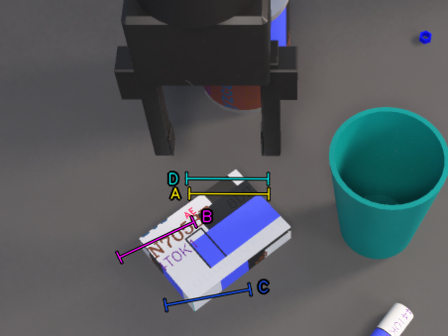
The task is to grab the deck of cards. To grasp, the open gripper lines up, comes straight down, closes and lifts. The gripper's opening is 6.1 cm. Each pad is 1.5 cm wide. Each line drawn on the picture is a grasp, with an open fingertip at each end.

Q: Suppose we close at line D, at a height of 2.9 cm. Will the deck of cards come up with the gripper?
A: No
